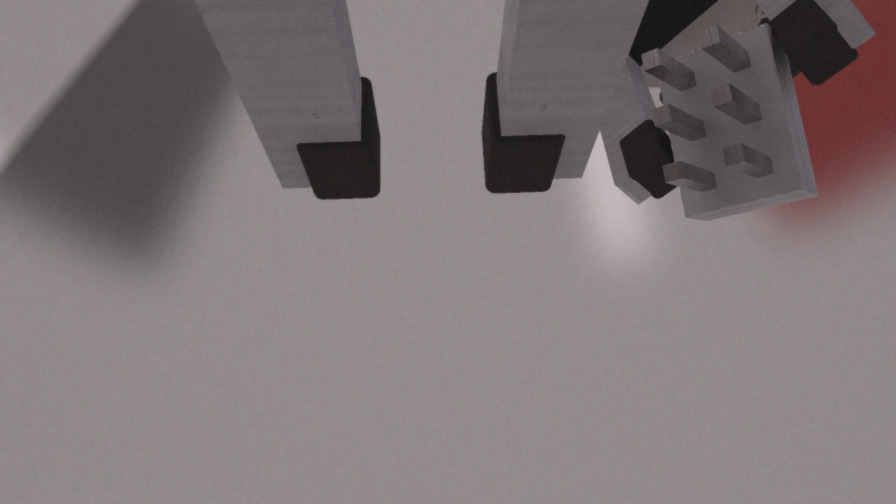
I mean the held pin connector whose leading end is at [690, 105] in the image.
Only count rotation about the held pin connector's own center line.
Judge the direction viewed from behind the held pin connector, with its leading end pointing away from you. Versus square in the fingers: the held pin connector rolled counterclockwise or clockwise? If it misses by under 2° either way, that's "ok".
counterclockwise
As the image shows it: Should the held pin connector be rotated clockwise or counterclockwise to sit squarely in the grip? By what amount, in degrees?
counterclockwise, 21.7°
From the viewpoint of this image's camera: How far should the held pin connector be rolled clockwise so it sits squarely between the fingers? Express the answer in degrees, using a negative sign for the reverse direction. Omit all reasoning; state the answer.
-21.7
